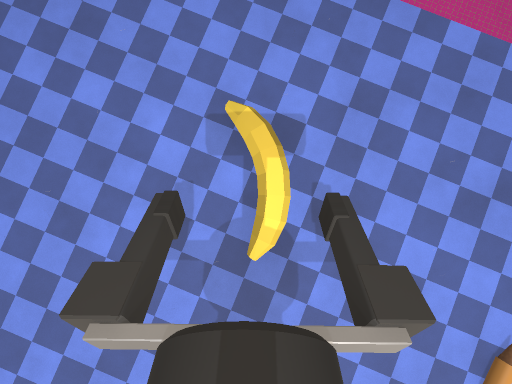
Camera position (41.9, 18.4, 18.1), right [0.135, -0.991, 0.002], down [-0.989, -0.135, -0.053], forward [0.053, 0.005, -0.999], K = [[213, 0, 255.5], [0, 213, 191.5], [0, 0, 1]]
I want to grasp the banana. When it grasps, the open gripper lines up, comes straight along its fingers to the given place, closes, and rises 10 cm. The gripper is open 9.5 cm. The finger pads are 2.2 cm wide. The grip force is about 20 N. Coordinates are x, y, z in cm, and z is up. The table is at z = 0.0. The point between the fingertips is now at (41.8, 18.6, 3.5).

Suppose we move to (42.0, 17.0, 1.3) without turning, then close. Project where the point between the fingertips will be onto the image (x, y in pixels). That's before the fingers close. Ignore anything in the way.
(272, 204)

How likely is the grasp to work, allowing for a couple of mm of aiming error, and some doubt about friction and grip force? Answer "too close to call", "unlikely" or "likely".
likely

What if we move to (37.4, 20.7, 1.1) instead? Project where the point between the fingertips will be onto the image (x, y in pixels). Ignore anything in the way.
(218, 255)

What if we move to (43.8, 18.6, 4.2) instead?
(256, 174)

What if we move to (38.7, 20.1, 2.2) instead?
(226, 243)

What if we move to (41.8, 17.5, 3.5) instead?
(268, 206)
